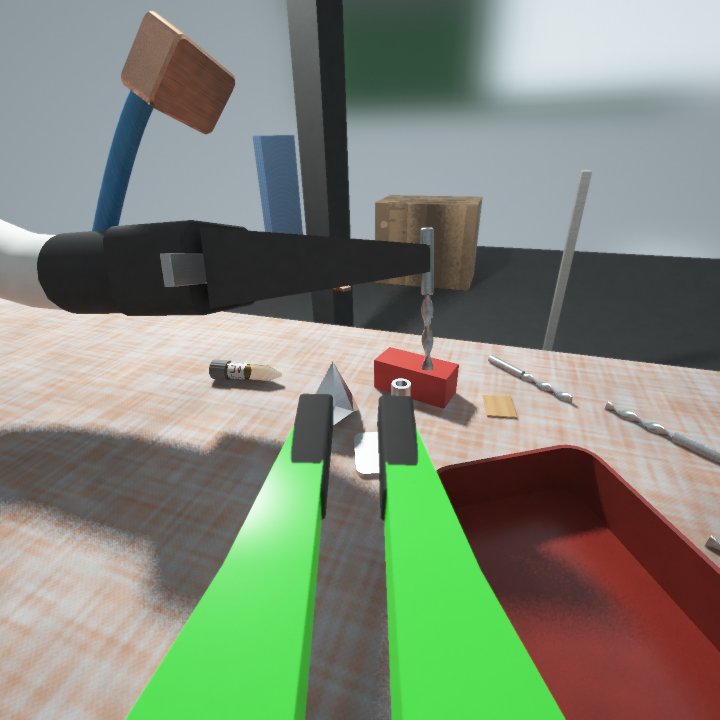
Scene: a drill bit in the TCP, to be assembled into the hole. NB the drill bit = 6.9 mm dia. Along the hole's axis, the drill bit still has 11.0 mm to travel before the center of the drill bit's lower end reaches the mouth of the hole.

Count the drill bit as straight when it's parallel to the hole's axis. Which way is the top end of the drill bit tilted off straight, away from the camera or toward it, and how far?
Away from the camera, 15 degrees

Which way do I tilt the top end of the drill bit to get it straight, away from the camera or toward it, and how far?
Toward the camera, 15 degrees

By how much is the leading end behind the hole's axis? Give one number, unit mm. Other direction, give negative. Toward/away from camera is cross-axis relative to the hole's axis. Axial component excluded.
-0.9

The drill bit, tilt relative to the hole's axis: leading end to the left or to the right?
Right
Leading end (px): (427, 369)
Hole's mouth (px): (401, 383)
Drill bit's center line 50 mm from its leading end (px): (427, 282)
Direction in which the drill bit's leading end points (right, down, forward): [0.04, 0.97, 0.23]
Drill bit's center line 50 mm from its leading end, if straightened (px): (432, 287)
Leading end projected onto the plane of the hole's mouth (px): (426, 385)
